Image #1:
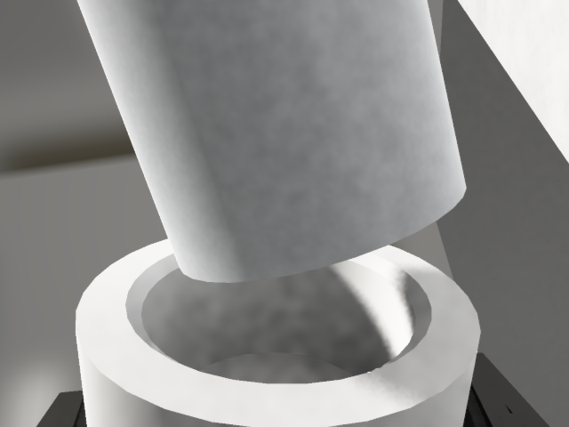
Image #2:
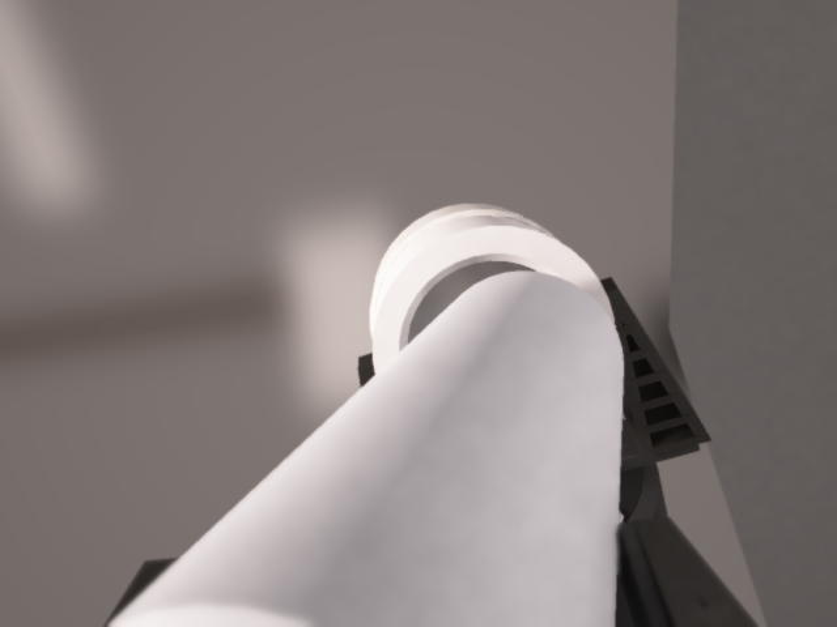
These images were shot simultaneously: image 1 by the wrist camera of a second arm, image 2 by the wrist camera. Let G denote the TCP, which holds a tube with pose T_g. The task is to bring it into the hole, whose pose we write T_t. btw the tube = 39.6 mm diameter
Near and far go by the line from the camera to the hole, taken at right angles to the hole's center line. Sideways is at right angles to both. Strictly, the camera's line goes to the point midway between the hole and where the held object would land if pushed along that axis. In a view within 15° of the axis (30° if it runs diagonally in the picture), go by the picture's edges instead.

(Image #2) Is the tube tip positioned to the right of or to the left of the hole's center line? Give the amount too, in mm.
right, 4.3 mm

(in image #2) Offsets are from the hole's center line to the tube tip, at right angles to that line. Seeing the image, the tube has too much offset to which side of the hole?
The right

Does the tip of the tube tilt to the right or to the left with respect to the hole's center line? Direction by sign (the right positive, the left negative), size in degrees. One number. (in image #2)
17.5
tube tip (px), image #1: (316, 215)
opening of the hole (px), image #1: (279, 286)
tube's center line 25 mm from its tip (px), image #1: (262, 32)
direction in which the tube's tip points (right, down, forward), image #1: [0.29, 0.93, 0.23]
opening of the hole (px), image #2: (494, 348)
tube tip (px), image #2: (525, 362)
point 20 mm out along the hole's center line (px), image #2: (509, 376)
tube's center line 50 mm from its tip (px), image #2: (473, 475)
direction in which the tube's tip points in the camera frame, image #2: [0.30, -0.25, 0.92]
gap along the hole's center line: 11.8 mm
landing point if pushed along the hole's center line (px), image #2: (515, 347)
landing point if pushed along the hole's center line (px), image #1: (311, 291)
